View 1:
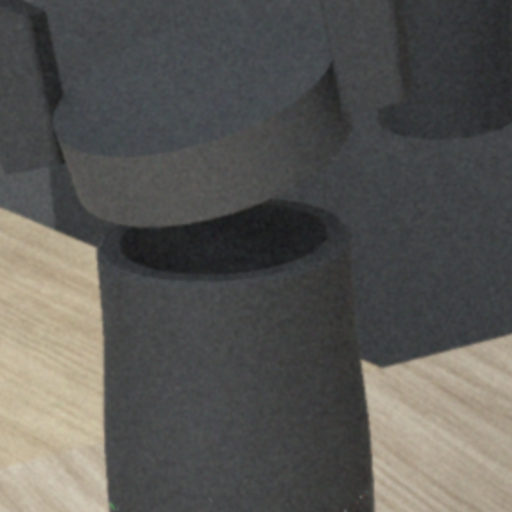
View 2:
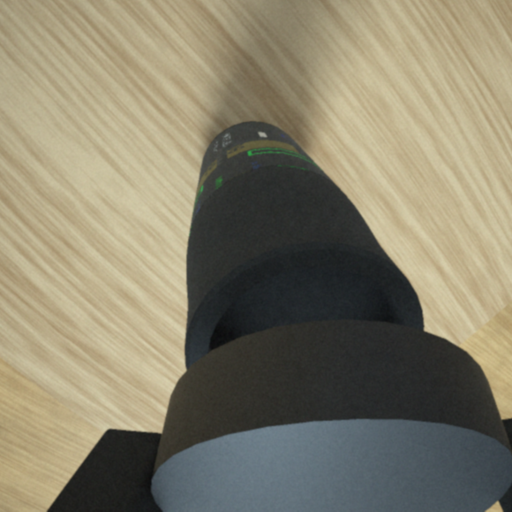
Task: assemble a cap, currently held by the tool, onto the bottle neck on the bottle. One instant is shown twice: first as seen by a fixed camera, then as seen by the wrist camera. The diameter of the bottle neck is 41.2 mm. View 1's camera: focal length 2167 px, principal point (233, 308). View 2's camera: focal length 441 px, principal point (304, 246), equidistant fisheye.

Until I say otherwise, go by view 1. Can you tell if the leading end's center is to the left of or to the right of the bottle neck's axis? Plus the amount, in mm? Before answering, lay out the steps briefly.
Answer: Leading end at (214, 151), bottle neck at (223, 237)
Gap along the axis ≈ 15.0 mm
Pushed straight on, it lands at (221, 240)
Its miss has a component of 2.5 px to the left
Scale that way ≈ 6.24 px/mm
Offset = 2.5 / 6.24 = 0.4 mm
Answer: left, 0.4 mm
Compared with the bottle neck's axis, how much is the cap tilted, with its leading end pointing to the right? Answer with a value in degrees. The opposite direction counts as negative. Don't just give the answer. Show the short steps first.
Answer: Leading end at (214, 151)
10 mm back along its center line: (197, 95)
If it were straight, that would be at (210, 89)
The difference has a component of 13.8 px to the left
At about 6.44 px/mm, that's 13.8 / 6.44 = 2.1 mm
Its rear end leans asin(2.1 / 10) = 12° that way, so its leading end points to the right
Answer: 12
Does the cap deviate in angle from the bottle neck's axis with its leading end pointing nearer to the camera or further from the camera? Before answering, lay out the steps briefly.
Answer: If it were straight, the cap would be seen about 73° from end-on
It's seen about 64° from end-on
Its rear end leans 73 - 64 = 9° nearer to the camera, so its leading end points further from the camera
Answer: further
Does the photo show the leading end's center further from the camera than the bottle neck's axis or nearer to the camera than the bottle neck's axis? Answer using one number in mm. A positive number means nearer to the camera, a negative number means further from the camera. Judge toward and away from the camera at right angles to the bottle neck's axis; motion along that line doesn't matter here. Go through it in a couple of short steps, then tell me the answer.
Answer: View 1: leading end at (214, 151), bottle neck at (223, 237)
View 2: leading end at (331, 431), bottle neck at (310, 359)
Let g be the gap along the axis, d the offset away from view 1's camera, and s the offset to the right in view 1
s ≈ -0.4 mm
In view 1 it looks 13.6 mm out along the axis: 0.94 g + 0.34 d = 13.6
In view 2 it looks 10.8 mm out along the axis: 0.64 g - 0.77 d - 0.01 s = 10.8
Solving: g = 15.0 mm, d = -1.5 mm
Answer: 1.5
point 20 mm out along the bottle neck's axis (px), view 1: (215, 117)
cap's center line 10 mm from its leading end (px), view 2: (334, 495)
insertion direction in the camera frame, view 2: [-0.18, -0.39, 0.90]
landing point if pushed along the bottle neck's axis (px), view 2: (310, 366)
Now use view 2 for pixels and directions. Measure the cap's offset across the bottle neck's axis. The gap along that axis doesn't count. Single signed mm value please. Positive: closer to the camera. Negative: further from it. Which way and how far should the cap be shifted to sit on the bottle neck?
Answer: 1.6
